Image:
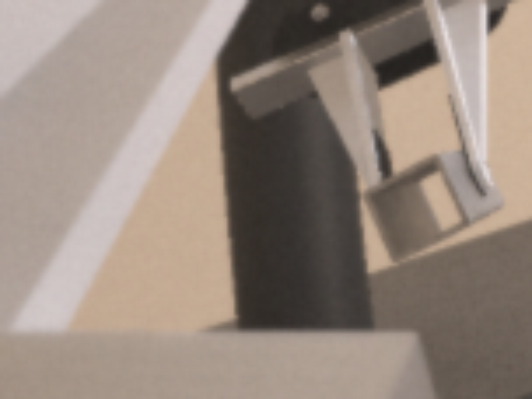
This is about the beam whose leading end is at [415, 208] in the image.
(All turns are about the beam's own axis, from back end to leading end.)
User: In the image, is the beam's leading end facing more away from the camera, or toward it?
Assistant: toward
